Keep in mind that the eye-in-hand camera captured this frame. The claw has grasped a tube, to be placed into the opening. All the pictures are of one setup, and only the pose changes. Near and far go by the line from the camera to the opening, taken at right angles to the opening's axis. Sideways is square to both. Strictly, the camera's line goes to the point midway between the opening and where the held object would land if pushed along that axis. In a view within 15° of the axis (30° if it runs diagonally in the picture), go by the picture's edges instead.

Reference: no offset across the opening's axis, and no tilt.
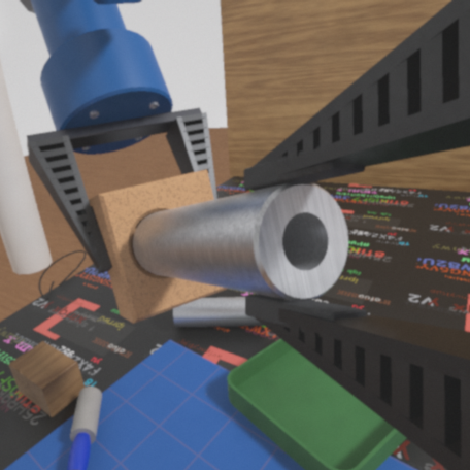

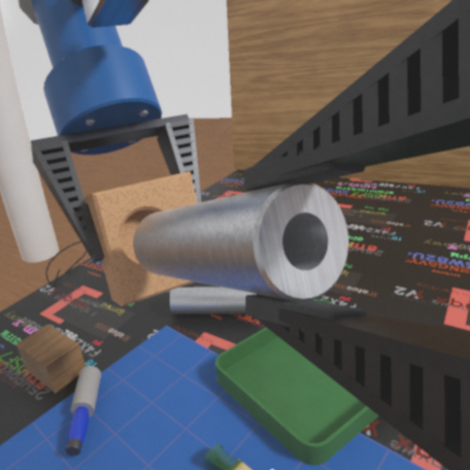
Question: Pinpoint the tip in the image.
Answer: [163, 243]
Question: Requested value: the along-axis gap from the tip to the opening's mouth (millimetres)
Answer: 29.2

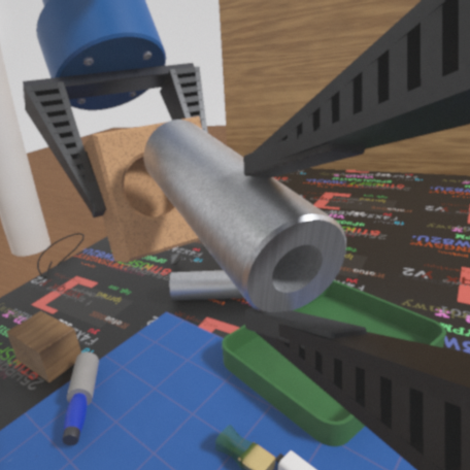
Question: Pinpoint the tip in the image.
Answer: [175, 153]
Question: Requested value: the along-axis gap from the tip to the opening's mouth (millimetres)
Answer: 18.1

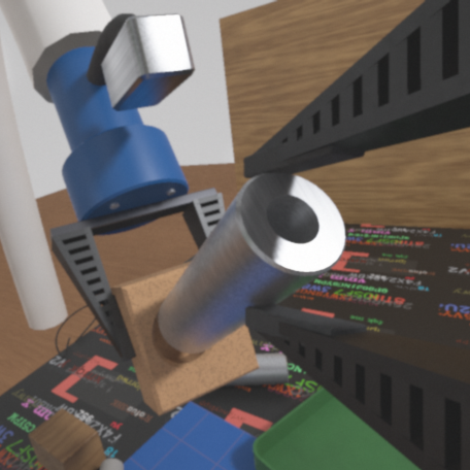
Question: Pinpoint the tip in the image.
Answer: [189, 320]
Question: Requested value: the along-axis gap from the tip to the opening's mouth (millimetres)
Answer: 6.9
